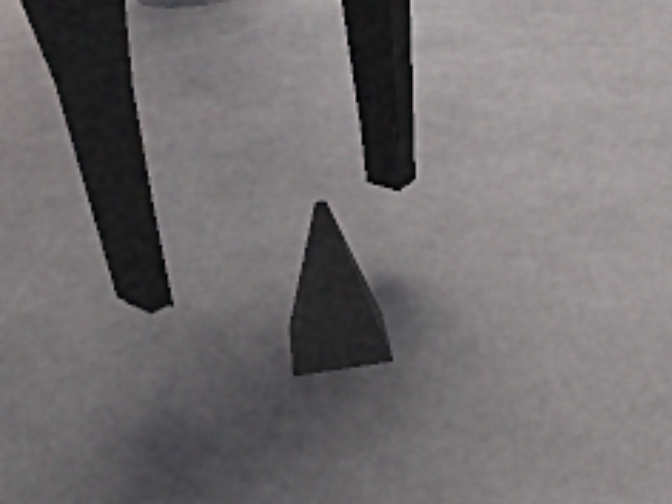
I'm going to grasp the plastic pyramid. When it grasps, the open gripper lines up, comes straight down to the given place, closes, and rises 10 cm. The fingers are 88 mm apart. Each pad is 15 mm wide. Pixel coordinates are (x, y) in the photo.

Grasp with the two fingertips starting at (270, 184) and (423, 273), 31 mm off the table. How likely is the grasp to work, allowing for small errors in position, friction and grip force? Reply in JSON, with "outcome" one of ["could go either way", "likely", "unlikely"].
{"outcome": "unlikely"}
